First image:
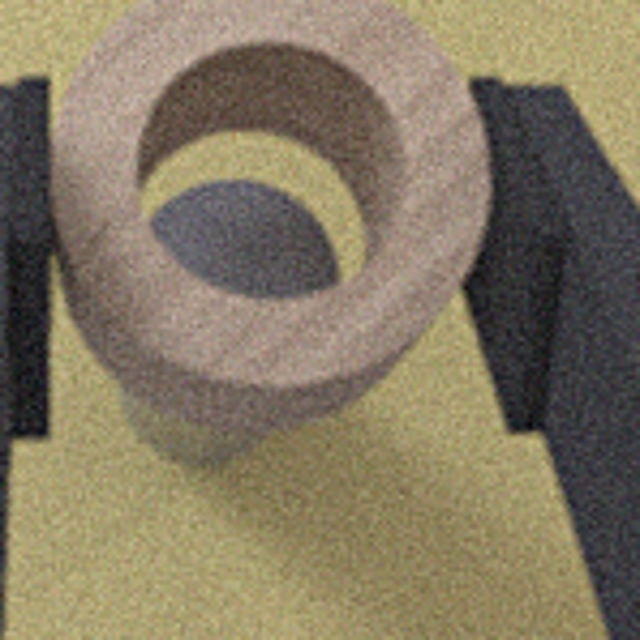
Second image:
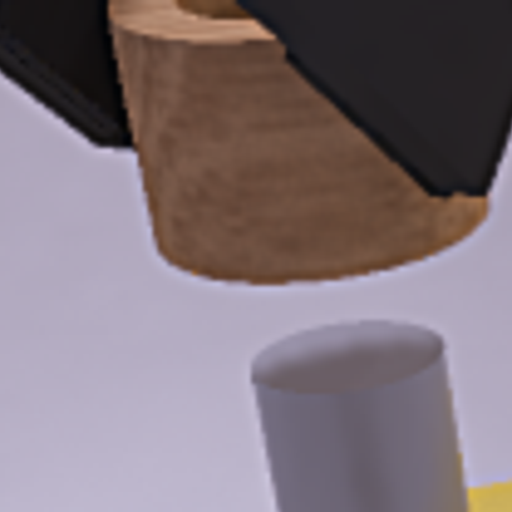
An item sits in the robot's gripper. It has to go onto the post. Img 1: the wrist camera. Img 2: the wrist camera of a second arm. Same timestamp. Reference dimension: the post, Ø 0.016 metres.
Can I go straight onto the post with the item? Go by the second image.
Yes. It's lined up and straight, so slide it straight on.
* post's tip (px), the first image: x=235, y=279
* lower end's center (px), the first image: x=247, y=244
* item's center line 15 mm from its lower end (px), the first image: x=266, y=185
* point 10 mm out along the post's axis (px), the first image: x=245, y=247
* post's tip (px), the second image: x=347, y=356
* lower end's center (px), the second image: x=324, y=225
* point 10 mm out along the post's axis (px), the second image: x=326, y=237
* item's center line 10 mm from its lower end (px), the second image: x=302, y=101
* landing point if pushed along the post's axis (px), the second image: x=347, y=356
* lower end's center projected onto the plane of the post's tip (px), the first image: x=235, y=280
